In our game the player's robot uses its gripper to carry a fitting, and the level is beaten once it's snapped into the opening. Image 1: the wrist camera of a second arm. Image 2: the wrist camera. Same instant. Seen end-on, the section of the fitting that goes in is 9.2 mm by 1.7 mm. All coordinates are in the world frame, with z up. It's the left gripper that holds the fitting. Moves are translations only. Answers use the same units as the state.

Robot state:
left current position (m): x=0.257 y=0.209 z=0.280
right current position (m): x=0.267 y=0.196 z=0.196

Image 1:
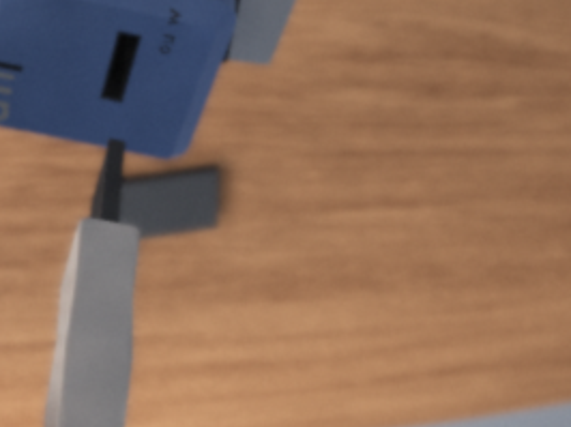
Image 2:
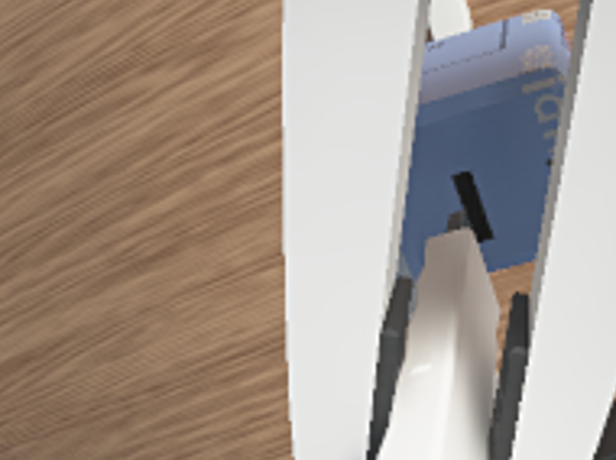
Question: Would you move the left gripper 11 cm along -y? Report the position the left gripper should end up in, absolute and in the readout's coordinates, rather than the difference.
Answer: x=0.257 y=0.099 z=0.280
